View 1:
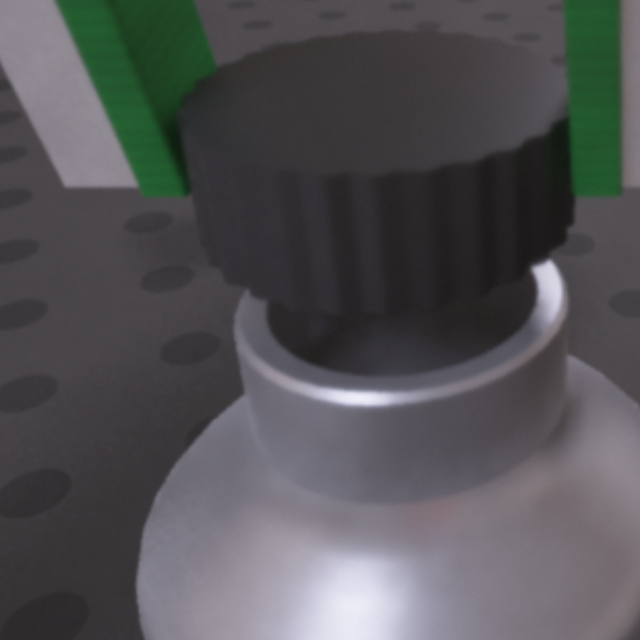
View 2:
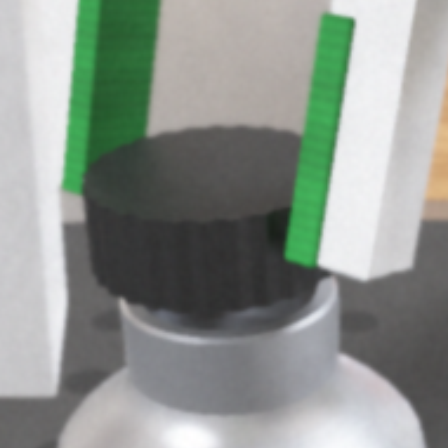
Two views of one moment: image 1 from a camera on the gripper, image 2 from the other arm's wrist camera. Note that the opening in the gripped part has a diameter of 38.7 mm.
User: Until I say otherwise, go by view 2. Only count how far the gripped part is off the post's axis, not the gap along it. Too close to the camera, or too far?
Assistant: Too close.

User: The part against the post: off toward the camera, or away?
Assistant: toward the camera

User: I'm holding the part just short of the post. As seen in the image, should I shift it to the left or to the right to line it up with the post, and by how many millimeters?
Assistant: To the right, 1.7 mm
